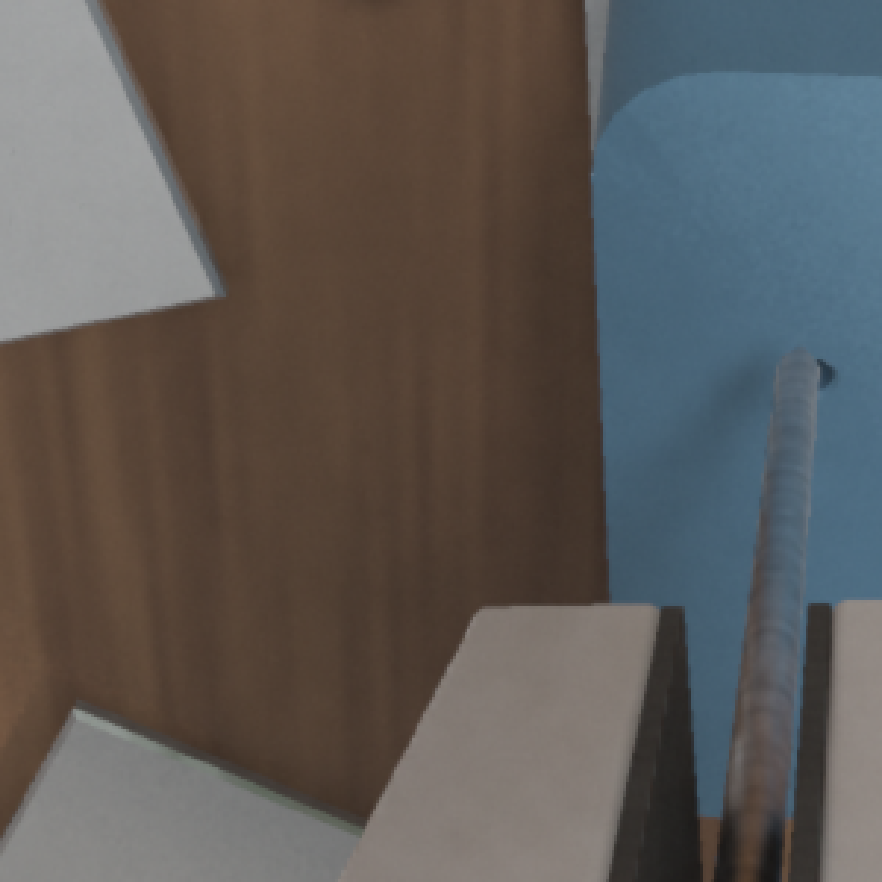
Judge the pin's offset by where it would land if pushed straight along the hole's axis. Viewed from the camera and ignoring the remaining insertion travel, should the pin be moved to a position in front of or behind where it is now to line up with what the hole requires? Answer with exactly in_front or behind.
behind
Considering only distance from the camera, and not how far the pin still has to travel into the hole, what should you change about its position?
Move it farther from the camera
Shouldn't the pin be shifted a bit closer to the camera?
No
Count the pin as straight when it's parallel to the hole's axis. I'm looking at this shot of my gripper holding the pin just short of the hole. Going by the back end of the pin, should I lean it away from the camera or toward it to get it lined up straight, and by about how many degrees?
Away from the camera, 21°
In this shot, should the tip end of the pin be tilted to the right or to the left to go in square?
It should be tilted to the left.
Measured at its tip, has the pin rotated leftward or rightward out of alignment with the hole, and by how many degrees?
Rightward, 2°
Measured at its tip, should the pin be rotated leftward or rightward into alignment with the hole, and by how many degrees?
Leftward, 2°
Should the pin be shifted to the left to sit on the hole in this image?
No
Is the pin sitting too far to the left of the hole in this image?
Yes
